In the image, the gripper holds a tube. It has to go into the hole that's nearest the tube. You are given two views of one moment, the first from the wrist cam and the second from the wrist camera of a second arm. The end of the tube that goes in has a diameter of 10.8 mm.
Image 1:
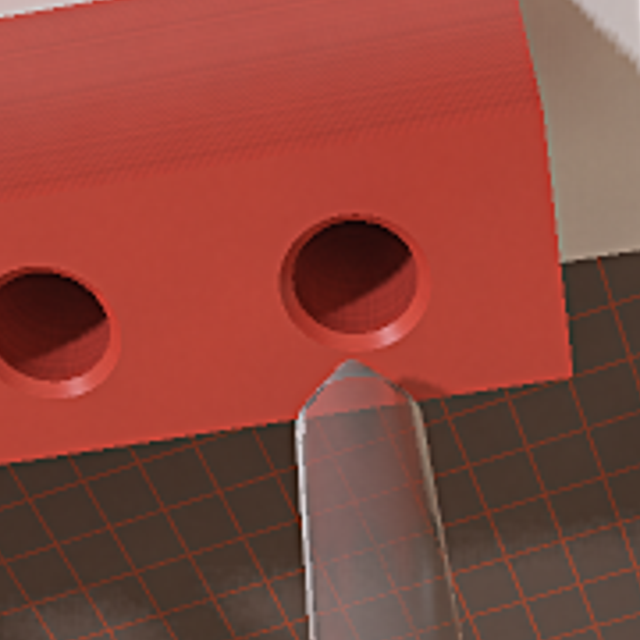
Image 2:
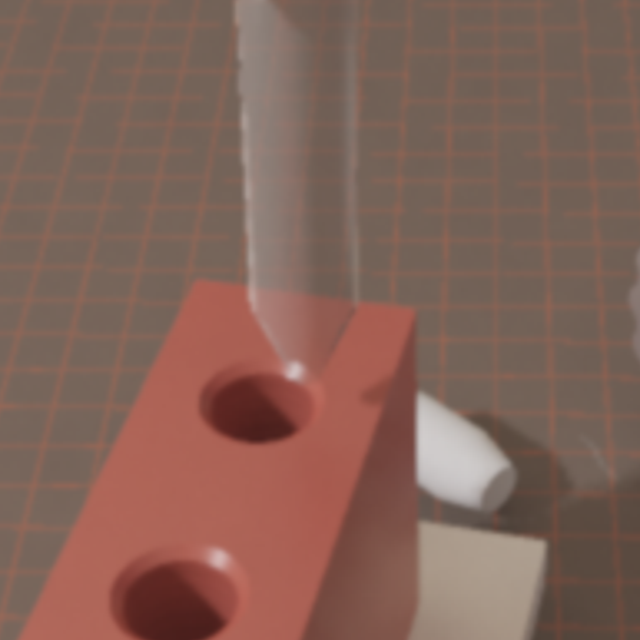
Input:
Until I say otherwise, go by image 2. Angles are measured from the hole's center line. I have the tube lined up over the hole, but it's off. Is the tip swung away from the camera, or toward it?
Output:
Toward the camera.

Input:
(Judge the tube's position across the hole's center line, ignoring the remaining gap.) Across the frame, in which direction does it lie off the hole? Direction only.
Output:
right

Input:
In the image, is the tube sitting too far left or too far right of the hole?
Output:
Right

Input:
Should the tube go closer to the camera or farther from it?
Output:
Farther

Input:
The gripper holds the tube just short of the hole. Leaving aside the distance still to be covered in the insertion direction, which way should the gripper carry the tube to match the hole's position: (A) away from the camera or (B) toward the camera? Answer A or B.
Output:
A

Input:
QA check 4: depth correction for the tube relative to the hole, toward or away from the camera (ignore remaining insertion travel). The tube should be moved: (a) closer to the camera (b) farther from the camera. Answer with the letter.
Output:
b

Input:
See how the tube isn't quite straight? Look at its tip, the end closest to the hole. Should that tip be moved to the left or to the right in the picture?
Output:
Right

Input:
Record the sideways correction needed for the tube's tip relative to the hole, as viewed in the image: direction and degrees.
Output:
Right, 2°

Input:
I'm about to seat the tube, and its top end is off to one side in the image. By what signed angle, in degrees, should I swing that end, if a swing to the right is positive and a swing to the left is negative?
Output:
-2°
